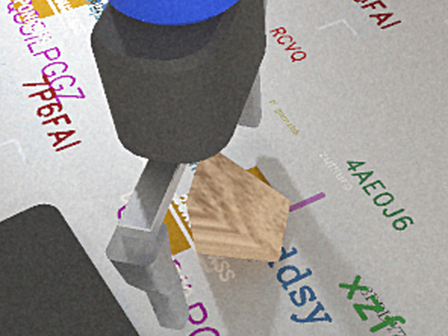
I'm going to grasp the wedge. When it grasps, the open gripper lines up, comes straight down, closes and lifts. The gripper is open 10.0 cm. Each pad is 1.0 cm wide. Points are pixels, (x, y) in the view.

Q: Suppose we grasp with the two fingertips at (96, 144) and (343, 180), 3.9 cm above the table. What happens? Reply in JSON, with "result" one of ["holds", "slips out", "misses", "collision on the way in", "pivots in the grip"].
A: {"result": "misses"}
